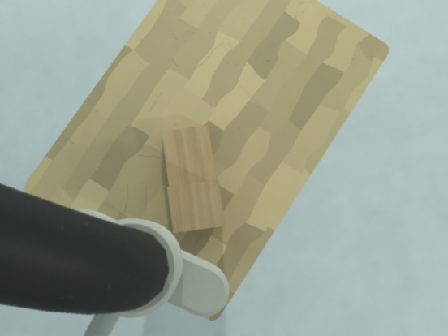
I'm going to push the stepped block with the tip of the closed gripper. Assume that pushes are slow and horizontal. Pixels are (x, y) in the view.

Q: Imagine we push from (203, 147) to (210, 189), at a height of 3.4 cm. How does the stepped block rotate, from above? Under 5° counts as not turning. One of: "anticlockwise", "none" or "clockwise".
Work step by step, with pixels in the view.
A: In the view, it goes mostly down.
The center of mass is at (193, 192).
The push's line passes right of the center of mass.
Pushing down, right of the center of mass, turns it clockwise.
Answer: clockwise
